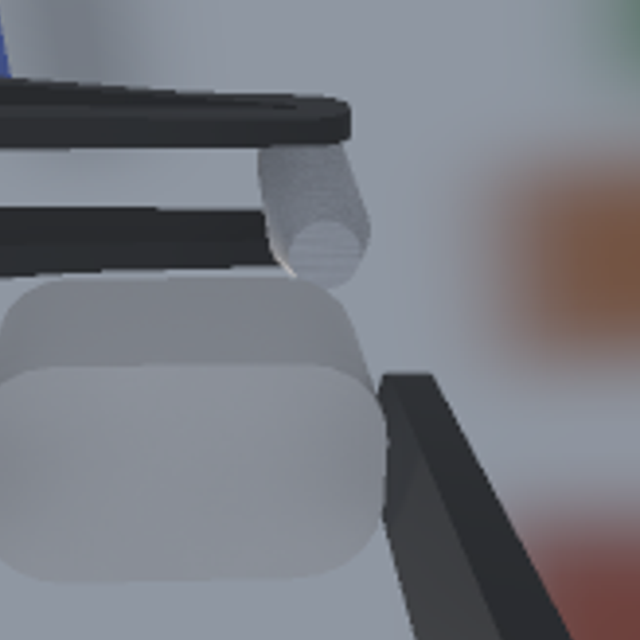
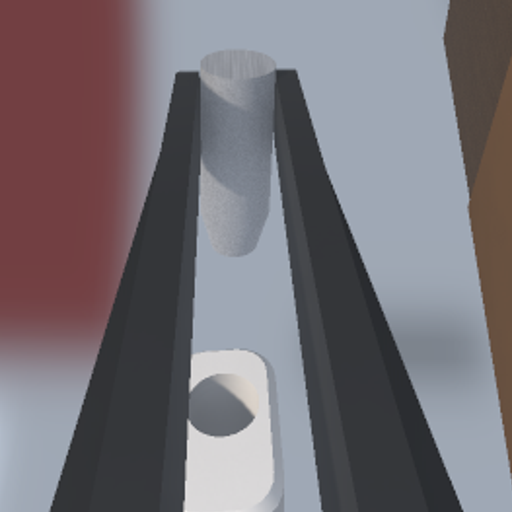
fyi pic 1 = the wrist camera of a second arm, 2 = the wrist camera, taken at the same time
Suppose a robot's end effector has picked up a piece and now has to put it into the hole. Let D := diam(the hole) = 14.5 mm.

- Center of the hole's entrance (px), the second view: (222, 403)
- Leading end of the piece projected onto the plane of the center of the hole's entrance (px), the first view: (353, 339)
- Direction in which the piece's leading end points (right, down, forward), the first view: [0.06, 0.46, -0.88]
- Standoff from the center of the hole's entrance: 27.6 mm
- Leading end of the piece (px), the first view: (325, 255)
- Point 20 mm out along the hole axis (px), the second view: (220, 327)
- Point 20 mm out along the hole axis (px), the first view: (208, 300)
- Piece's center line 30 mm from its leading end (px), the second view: (237, 110)
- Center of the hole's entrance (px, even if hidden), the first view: (214, 367)
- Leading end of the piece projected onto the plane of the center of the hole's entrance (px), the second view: (236, 342)
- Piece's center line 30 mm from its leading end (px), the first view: (306, 180)
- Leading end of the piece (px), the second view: (234, 241)
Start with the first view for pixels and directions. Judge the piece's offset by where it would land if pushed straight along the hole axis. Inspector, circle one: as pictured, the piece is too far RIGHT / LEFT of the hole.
Right
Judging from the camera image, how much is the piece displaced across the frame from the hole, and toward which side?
15.5 mm toward the right
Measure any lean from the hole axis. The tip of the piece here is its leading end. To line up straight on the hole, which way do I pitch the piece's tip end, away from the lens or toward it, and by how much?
Toward the lens, 2°
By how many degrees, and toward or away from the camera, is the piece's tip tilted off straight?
2 degrees, away from the camera.
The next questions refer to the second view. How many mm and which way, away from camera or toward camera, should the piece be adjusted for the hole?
15.1 mm toward the camera.
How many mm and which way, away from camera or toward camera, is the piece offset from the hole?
15.1 mm away from the camera.
